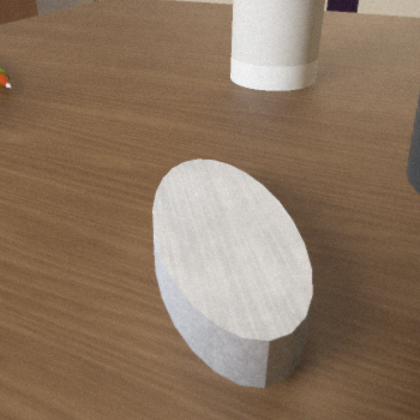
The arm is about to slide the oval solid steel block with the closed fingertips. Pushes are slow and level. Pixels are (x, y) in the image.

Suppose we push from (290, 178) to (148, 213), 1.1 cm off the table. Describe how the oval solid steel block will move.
It slides, and turns counterclockwise by about 50° (seen from above).
